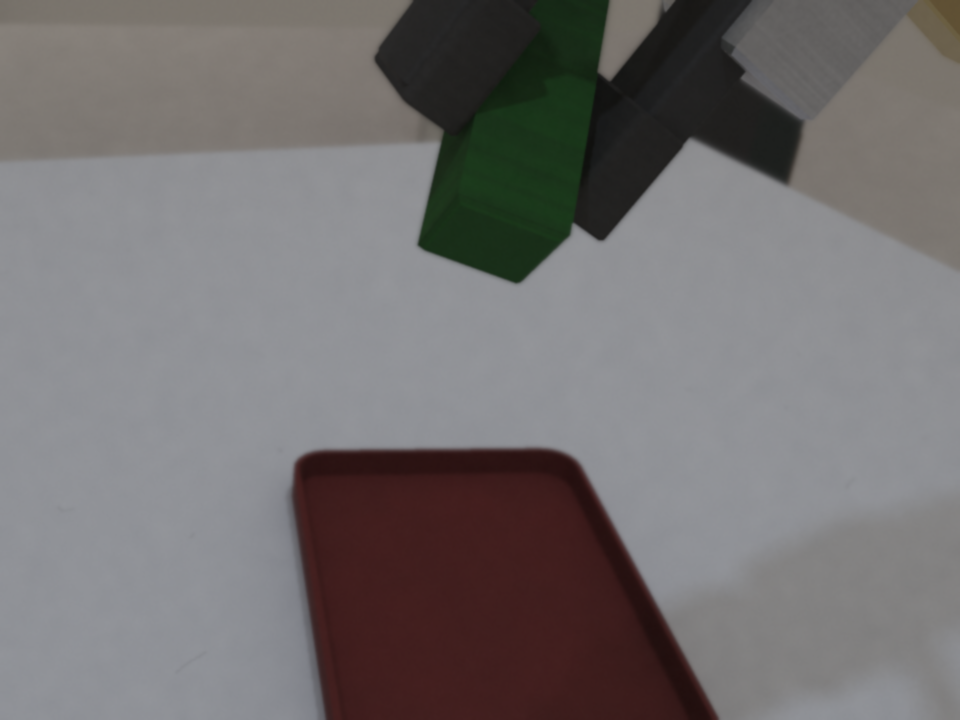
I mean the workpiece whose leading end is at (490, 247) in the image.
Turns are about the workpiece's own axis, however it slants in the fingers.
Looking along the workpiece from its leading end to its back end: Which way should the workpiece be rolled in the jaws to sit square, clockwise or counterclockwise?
clockwise
